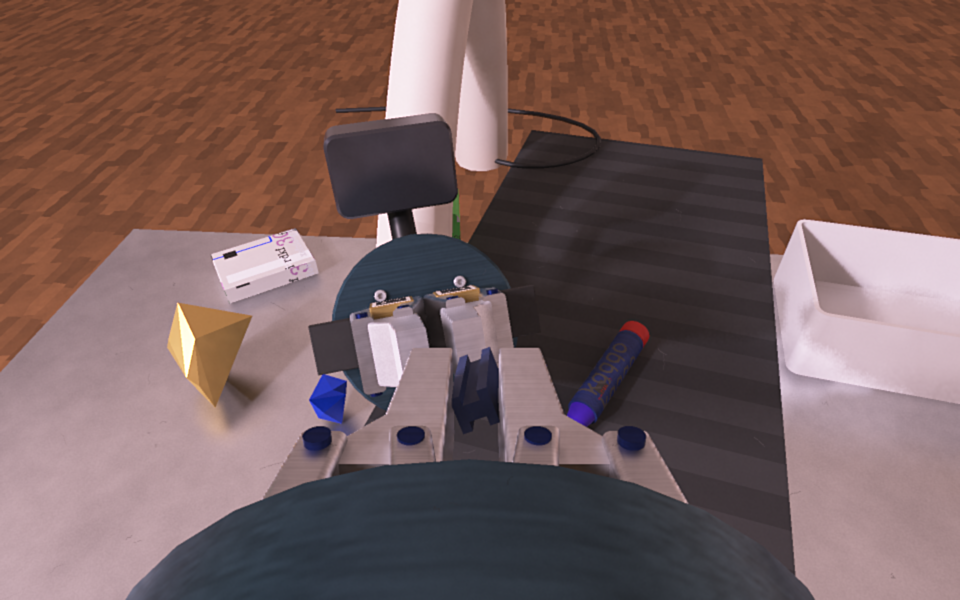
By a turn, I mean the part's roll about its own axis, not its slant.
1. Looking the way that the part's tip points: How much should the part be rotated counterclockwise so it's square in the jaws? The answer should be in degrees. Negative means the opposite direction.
-21
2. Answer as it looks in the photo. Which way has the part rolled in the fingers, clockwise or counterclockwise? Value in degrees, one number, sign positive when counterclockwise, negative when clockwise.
21
